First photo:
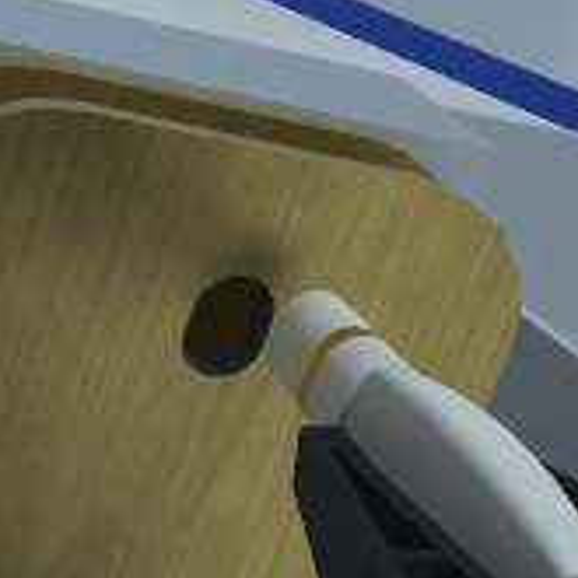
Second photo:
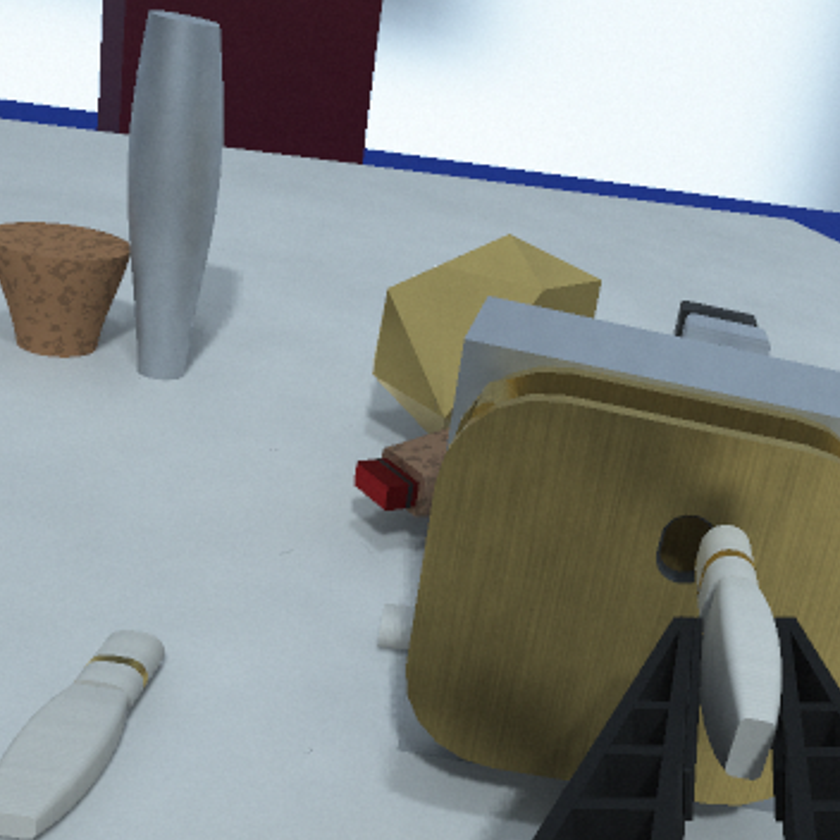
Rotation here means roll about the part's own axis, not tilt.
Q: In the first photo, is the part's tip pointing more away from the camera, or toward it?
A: Away

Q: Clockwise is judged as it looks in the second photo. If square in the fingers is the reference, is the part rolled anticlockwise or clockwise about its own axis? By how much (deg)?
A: Clockwise, 15.0 degrees

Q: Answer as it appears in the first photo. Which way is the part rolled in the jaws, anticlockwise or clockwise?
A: Clockwise

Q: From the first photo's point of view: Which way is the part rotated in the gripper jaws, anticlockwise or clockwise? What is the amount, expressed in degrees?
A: Clockwise, 15.0 degrees

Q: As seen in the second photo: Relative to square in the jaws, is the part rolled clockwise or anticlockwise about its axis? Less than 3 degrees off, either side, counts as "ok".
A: Clockwise
